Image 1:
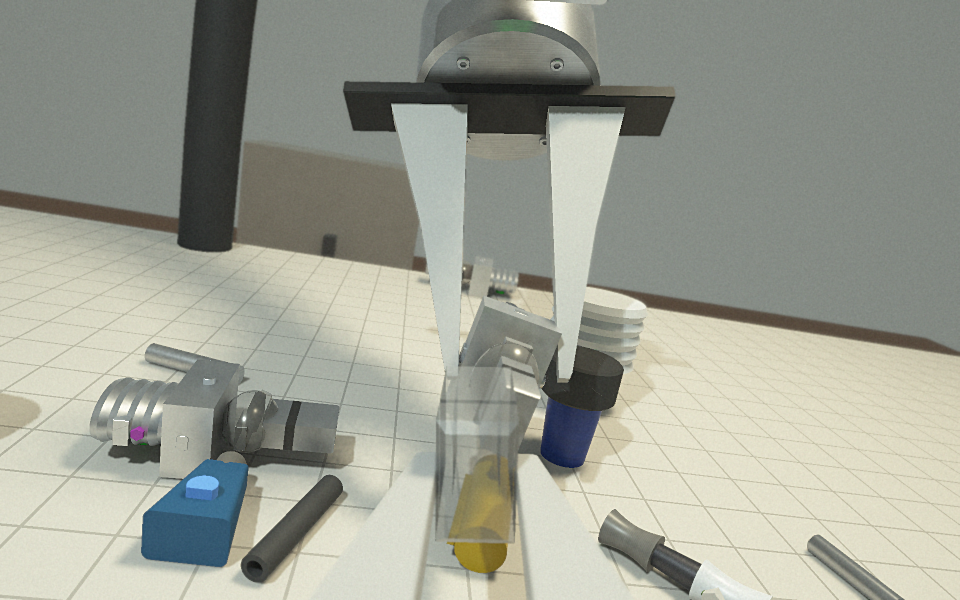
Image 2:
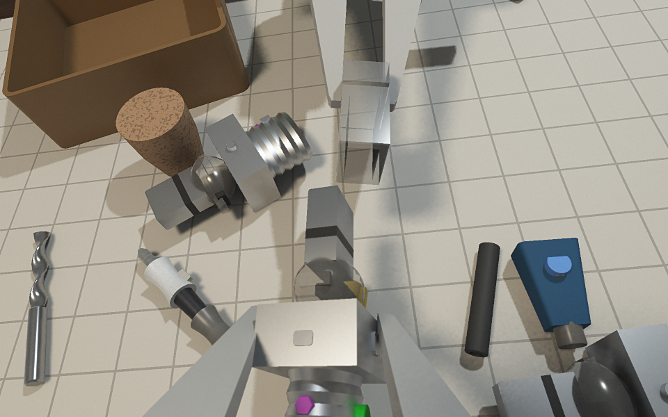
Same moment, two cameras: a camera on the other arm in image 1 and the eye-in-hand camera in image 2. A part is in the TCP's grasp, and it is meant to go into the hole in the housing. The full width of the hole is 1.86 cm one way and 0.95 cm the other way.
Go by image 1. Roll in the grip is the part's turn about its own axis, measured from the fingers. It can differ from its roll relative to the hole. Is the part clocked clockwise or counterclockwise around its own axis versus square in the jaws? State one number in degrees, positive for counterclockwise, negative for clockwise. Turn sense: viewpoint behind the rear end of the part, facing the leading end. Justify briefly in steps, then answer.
Across its leading end, its midline runs from (494, 418) to (526, 429)
Square in the fingers, that would run from (492, 423) to (528, 423)
So it's rolled about 19° counterclockwise
So: 19
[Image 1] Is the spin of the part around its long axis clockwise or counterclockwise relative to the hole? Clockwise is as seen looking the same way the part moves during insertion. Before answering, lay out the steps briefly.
Across its leading end, its midline runs from (494, 418) to (526, 429)
Matched to the hole, that would run from (492, 423) to (528, 423)
So it's rolled about 19° counterclockwise
So: Counterclockwise
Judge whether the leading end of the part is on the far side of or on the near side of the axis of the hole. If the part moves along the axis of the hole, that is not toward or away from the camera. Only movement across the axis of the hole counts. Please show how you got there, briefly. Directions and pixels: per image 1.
Image 1: leading end at (510, 423), hole at (477, 415)
Image 2: leading end at (332, 200), hole at (360, 165)
Let g be the gap along the axis, d the offset away from image 1's camera, and s the offset to the right in image 1
s ≈ 7.8 mm
In image 1 it looks -1.8 mm out along the axis: 0.37 g - 0.92 d + 0.07 s = -1.8
In image 2 it looks 11.3 mm out along the axis: 0.84 g + 0.53 d - 0.08 s = 11.3
Solving: g = 10.0 mm, d = 6.6 mm
So: Far side
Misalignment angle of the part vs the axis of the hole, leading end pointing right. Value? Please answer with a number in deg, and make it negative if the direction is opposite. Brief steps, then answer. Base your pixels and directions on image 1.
Leading end at (510, 423)
50 mm back along its center line: (499, 360)
If it were straight, that would be at (503, 364)
The difference has a component of 3.8 px left
At about 3.03 px/mm, that's 3.8 / 3.03 = 1.3 mm
Its rear end leans asin(1.3 / 50) = 1° that way, so its leading end points right
So: 1
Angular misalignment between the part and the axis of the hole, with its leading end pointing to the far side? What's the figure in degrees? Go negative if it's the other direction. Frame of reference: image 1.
1
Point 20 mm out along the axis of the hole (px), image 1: (478, 386)
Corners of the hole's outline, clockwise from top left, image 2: (347, 147), (379, 149), (372, 181), (343, 179)
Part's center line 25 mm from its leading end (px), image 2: (329, 276)
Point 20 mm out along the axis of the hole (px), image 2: (359, 223)
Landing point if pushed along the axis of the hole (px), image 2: (333, 173)
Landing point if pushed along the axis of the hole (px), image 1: (512, 440)
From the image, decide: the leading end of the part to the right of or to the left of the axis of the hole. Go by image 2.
Left
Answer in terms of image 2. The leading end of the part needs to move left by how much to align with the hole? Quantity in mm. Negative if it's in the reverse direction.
-8.5
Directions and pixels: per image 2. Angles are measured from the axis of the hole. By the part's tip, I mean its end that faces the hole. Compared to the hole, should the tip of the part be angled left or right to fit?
Right.
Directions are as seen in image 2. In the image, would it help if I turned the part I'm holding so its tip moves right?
Yes
